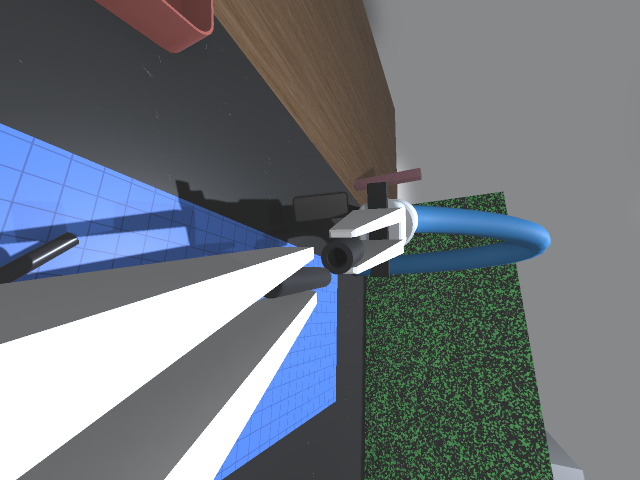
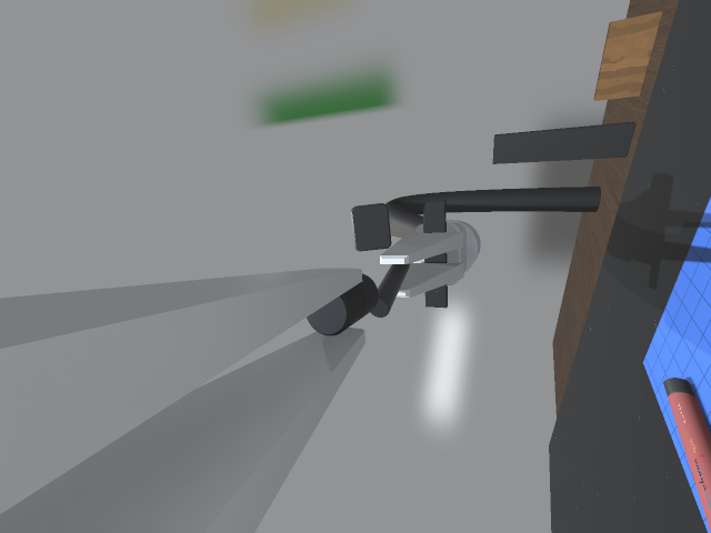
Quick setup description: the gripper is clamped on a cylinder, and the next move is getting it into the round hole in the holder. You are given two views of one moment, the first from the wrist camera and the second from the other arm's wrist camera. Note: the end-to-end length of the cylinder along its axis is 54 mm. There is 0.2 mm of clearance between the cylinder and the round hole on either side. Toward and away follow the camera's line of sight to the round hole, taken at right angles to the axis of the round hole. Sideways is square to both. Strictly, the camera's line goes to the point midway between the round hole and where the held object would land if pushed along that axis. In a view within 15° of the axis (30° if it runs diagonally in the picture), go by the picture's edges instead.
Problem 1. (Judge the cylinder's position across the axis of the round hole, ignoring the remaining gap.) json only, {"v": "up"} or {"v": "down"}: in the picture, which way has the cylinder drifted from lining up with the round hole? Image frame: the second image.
{"v": "down"}
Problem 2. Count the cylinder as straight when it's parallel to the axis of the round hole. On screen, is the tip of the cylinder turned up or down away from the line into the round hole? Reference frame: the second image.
down
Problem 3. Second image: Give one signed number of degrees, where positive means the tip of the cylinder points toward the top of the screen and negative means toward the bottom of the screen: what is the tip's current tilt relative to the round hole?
-14
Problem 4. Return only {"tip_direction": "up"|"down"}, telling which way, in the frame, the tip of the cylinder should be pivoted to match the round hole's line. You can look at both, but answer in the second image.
{"tip_direction": "up"}
